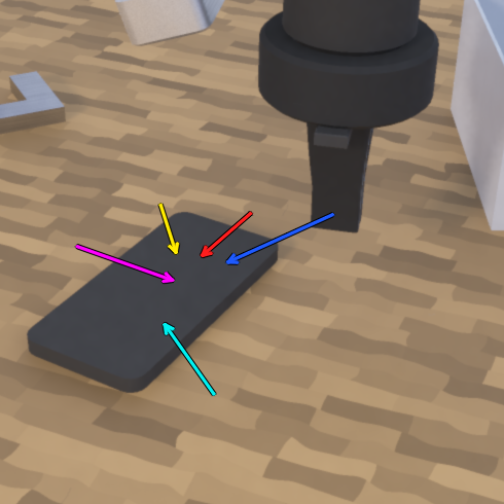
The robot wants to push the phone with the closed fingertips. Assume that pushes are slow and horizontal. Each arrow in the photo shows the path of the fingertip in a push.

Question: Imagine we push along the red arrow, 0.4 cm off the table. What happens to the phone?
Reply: It slides along with almost no turn.
